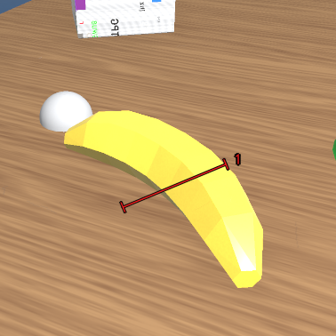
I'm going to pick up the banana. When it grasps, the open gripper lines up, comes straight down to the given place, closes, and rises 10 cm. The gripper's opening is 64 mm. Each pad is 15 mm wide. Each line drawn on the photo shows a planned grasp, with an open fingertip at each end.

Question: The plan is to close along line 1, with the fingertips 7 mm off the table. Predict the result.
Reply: It's held firmly, and lifts cleanly.
